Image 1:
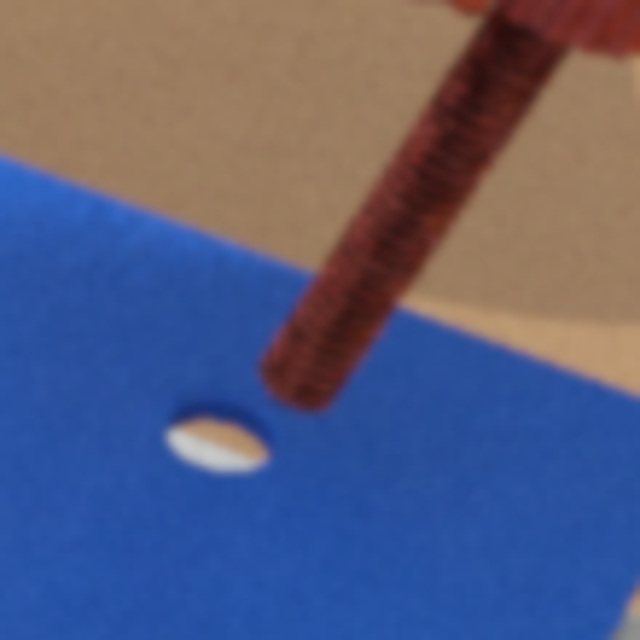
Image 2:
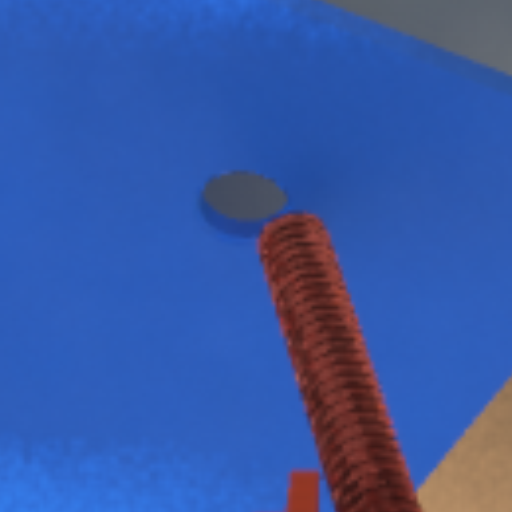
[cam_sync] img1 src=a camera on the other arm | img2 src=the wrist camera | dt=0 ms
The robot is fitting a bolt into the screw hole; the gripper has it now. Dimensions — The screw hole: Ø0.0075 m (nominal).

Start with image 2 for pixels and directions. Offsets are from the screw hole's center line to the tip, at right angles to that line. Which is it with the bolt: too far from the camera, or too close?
Too close to the camera, 1.2 mm.
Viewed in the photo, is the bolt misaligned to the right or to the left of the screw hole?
Right
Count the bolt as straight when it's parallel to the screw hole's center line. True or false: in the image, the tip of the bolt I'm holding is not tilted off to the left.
False
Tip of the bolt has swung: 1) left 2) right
1
